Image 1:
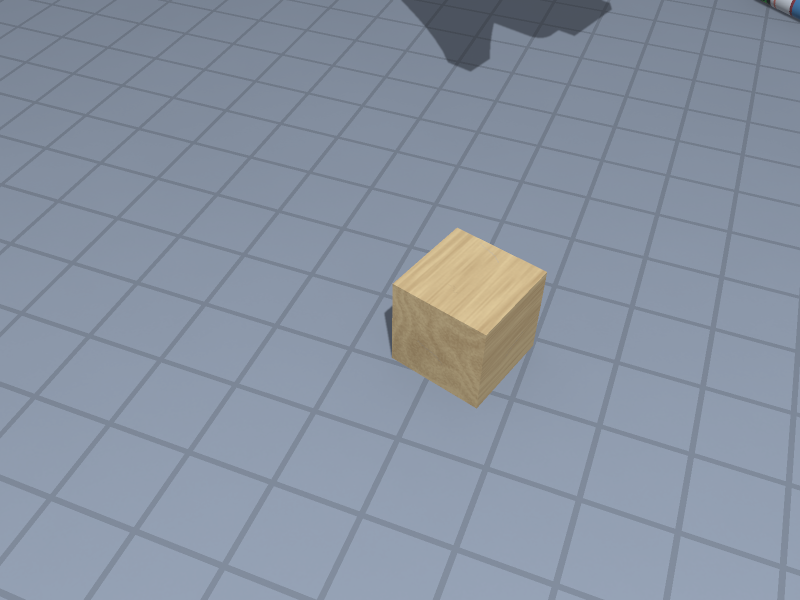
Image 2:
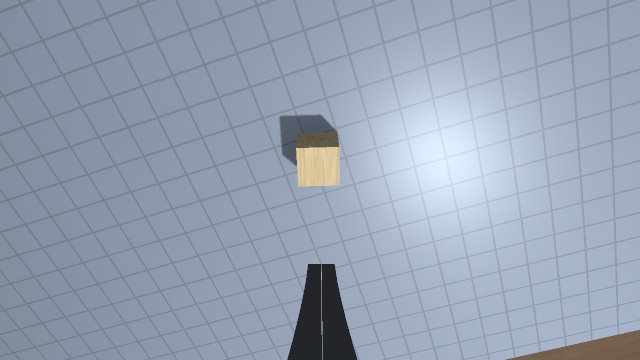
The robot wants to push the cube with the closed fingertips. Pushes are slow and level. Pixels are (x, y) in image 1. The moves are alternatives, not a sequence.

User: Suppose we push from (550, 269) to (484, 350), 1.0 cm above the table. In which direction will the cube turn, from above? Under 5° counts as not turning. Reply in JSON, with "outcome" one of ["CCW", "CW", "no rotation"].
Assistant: {"outcome": "CW"}

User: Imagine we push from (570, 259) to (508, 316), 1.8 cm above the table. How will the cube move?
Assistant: It slides, and turns clockwise by about 25° (seen from above).

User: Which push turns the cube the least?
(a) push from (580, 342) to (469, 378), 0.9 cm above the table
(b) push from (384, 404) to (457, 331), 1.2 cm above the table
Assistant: (b)

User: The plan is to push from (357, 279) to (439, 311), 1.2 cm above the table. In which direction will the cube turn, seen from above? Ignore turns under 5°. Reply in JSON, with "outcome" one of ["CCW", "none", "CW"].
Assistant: {"outcome": "none"}

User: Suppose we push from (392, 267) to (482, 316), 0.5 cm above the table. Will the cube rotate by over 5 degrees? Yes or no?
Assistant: Yes

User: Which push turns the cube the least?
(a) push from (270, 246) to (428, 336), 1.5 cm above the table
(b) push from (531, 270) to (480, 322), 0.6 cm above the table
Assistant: (b)
